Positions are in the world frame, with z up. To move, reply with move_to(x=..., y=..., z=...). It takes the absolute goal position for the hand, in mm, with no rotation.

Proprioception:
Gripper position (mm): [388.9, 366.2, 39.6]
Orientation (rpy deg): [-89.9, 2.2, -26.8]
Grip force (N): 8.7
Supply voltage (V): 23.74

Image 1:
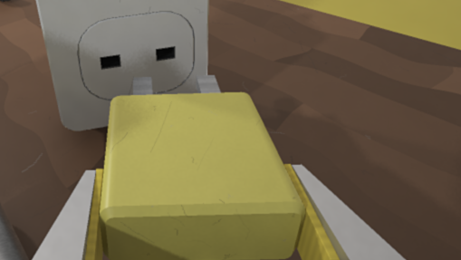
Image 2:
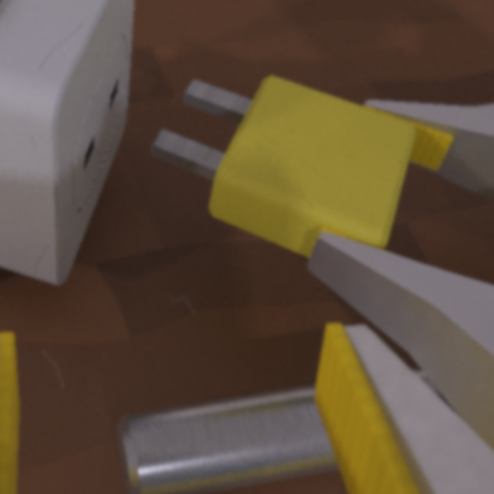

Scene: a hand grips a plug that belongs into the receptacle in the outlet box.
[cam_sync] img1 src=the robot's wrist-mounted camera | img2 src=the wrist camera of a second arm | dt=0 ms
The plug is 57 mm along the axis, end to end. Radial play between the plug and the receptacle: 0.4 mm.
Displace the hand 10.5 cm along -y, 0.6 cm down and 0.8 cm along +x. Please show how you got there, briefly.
Now at [388.9, 366.2, 39.6]
Move by [8.0, -105.0, -6.0]
x: 388.9 + 8.0 = 396.9
y: 366.2 - 105.0 = 261.2
z: 39.6 - 6.0 = 33.6
=> move_to(x=396.9, y=261.2, z=33.6)
